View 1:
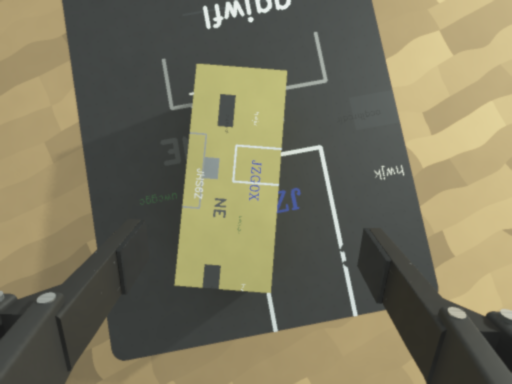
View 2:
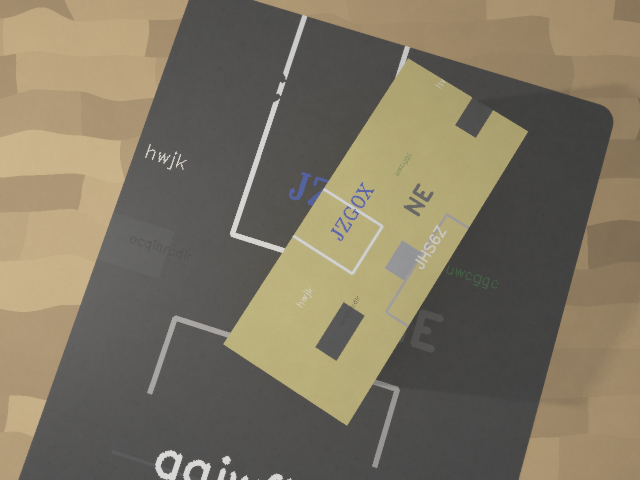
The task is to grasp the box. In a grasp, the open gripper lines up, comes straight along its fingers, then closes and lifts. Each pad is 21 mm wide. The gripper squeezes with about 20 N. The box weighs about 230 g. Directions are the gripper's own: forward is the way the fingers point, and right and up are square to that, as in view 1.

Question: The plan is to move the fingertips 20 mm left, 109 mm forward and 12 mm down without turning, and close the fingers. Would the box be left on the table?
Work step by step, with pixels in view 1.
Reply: Open fingertips: [169, 187] and [293, 192]
Their height above the table: 65 mm
Way in: clear.
The fingers overlap it by 8 mm from their tips.
Width at the pads: 75 mm
Once gripped, the pads press on it head-on.
Weight: about 230 g
Center of mass: [235, 180]
The pads can hold that.
Answer: No

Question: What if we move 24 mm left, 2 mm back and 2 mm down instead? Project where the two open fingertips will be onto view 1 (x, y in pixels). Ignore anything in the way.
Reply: [96, 244] and [309, 251]

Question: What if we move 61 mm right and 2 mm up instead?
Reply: [276, 240] and [489, 247]

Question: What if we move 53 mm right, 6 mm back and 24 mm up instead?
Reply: [261, 201] and [496, 210]

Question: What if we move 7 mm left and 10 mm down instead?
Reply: [135, 257] and [343, 264]
